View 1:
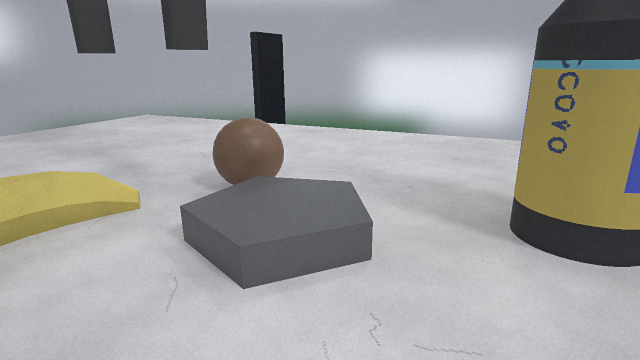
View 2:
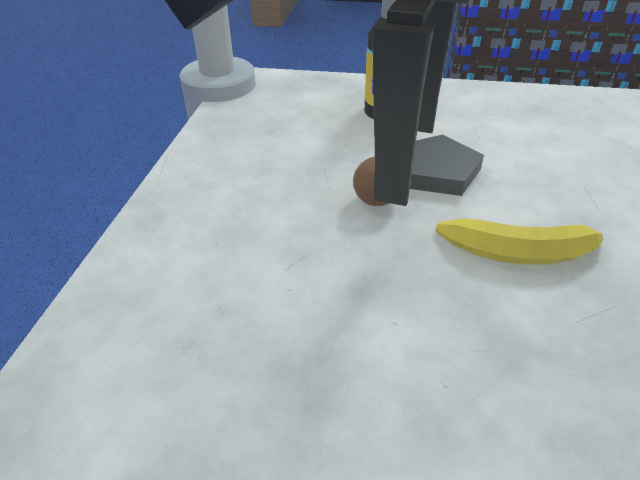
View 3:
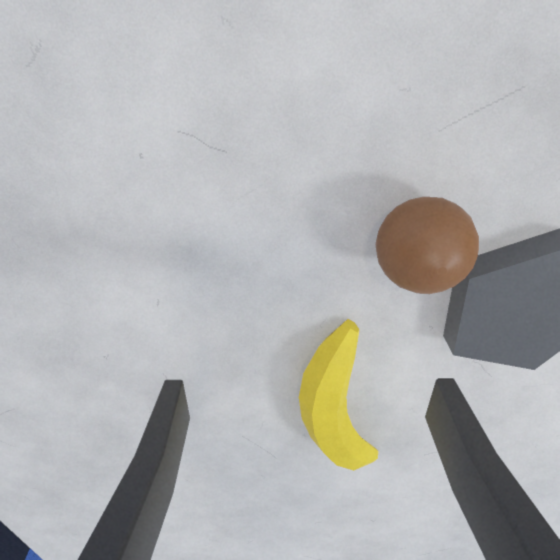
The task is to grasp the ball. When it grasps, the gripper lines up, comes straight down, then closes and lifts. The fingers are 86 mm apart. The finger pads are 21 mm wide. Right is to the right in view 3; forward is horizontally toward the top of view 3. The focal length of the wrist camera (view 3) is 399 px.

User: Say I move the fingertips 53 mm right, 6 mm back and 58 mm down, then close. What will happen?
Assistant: The fingers miss it, and close on air.

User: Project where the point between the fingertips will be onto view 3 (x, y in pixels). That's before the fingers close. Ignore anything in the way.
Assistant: [409, 312]
